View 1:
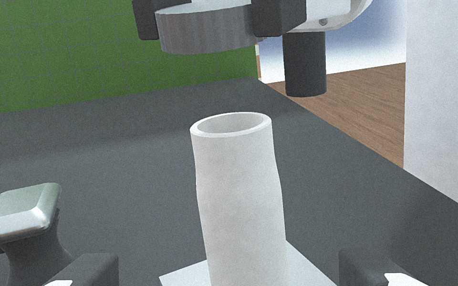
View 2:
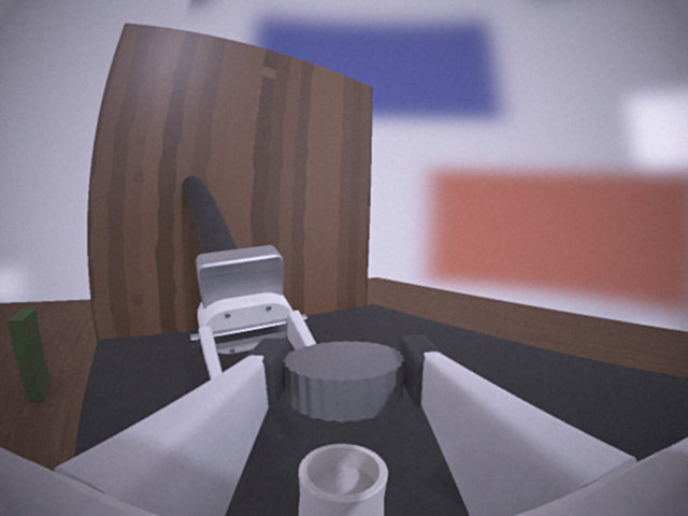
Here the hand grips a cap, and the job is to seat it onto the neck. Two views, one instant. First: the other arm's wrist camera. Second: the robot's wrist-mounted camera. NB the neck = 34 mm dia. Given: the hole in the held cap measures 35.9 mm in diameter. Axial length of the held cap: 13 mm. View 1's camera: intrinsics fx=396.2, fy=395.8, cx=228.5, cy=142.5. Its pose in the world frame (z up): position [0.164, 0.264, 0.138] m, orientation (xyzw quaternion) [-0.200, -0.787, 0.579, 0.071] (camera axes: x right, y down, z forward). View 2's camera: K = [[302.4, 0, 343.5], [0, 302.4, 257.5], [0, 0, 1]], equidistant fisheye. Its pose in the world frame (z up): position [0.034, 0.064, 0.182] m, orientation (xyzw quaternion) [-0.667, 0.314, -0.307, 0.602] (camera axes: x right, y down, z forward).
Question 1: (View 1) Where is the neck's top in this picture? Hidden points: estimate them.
[230, 122]
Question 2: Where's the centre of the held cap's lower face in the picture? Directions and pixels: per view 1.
[214, 41]
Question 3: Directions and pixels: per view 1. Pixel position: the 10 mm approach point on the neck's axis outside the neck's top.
[227, 99]
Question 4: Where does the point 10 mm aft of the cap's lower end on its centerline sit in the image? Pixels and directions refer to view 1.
[211, 14]
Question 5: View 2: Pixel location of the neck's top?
[343, 469]
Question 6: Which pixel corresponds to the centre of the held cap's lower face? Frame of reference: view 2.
[344, 392]
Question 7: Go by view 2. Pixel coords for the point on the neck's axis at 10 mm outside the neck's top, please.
[344, 451]
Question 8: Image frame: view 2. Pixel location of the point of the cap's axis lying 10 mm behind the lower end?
[344, 366]
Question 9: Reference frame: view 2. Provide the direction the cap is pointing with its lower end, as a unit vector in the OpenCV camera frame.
[0.02, 1.00, 0.00]
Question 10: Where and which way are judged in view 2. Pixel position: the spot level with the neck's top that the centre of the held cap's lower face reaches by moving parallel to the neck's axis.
[341, 461]
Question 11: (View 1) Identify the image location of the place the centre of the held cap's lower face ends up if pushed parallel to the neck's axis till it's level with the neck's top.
[225, 126]
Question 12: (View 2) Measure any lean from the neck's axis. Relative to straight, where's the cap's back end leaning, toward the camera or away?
It's leaning away from the camera.
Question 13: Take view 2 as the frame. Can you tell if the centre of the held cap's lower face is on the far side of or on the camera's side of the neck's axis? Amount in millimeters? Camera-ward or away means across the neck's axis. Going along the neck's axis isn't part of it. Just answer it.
far side, 5 mm
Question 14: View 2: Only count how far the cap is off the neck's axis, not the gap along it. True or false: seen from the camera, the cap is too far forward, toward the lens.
False
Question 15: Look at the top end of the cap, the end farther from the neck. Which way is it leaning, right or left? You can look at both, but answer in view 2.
Left
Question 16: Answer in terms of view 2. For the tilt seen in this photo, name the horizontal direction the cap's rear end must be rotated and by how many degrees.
Right, 3°
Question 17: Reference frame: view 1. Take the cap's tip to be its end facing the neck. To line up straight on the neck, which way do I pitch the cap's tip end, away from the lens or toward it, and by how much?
Toward the lens, 6°
